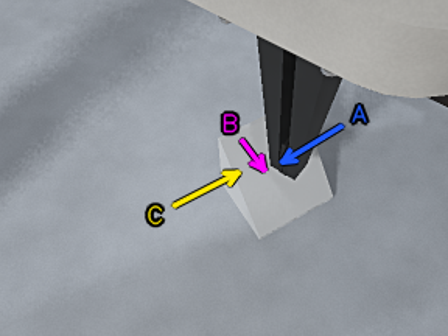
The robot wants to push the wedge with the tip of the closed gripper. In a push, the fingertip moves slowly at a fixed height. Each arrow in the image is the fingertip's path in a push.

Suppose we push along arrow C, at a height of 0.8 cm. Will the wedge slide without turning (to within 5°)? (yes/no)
no

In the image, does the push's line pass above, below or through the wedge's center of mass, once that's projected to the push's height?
Above it

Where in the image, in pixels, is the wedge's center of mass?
(272, 169)

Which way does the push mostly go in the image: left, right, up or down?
right

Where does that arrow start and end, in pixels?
From (174, 205) to (238, 172)
